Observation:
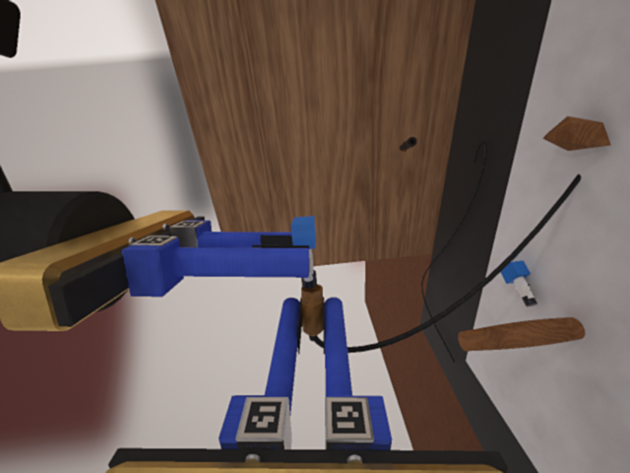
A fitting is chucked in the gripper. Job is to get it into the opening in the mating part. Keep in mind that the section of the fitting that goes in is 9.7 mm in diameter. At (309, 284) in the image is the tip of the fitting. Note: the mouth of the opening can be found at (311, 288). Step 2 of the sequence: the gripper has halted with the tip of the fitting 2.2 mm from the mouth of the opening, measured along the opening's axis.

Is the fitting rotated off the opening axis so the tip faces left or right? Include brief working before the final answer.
Tip at (309, 284)
30 mm back along its center line: (305, 238)
If it were straight, that would be at (308, 238)
The difference has a component of 3.1 px left
At about 1.67 px/mm, that's 3.1 / 1.67 = 1.9 mm
Its tail end leans asin(1.9 / 30) = 4° that way, so its tip points right
Final answer: Right
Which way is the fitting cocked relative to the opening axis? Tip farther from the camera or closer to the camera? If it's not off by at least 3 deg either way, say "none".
none
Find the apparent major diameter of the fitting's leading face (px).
15
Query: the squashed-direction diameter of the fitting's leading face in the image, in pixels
6
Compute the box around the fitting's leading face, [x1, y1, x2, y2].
[302, 281, 316, 288]
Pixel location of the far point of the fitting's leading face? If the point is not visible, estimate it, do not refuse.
(309, 281)
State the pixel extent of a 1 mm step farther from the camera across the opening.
0.7
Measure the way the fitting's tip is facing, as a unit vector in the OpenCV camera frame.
[0.08, 0.96, 0.26]
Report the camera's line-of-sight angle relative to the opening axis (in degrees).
64
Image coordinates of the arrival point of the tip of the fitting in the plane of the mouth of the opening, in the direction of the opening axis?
(309, 288)
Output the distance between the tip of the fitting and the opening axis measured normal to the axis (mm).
1.4
